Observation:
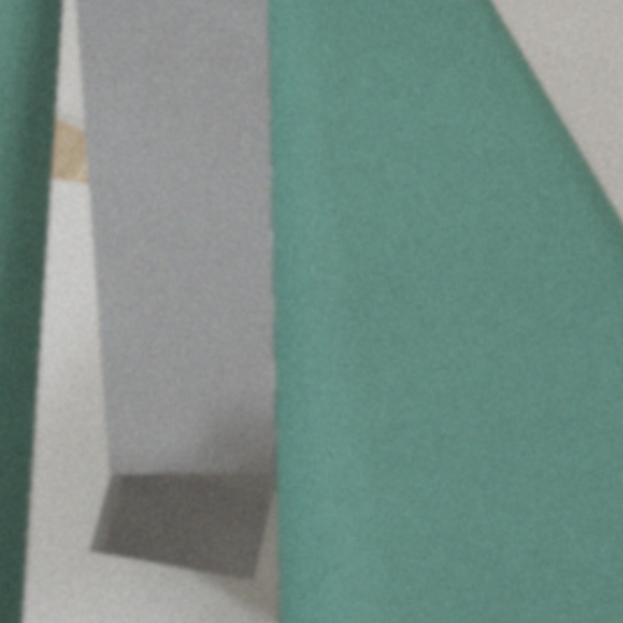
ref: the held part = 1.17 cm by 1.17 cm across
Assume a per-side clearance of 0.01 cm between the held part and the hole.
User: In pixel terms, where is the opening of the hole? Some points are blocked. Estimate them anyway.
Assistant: [188, 496]
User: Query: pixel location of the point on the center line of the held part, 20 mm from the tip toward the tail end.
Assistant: [183, 193]
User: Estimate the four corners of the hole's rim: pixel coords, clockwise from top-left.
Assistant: [126, 416], [283, 442], [253, 581], [88, 551]
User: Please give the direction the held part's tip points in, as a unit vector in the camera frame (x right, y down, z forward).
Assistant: [0.05, 0.85, 0.52]
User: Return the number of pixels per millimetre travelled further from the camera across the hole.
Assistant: 11.7
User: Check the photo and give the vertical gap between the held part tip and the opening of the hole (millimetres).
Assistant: 3
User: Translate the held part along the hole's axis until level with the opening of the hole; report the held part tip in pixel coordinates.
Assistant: [194, 444]
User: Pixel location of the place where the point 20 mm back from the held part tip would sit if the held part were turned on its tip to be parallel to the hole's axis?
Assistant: [187, 233]
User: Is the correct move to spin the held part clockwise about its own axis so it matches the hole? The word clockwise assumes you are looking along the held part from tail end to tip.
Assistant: yes
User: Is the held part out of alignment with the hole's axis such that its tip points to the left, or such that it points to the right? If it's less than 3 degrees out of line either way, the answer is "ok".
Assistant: ok
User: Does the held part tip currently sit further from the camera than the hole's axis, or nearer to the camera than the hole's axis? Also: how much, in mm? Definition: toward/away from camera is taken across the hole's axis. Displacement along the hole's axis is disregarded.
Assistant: 5 mm further
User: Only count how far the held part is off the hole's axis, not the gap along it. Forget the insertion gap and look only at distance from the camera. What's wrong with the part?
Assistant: Too far from the camera.
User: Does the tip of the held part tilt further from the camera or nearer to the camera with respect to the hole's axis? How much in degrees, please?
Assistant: 11 degrees nearer
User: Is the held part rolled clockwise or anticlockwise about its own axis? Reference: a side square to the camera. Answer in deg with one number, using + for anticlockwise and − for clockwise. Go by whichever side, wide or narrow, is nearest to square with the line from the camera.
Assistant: -3
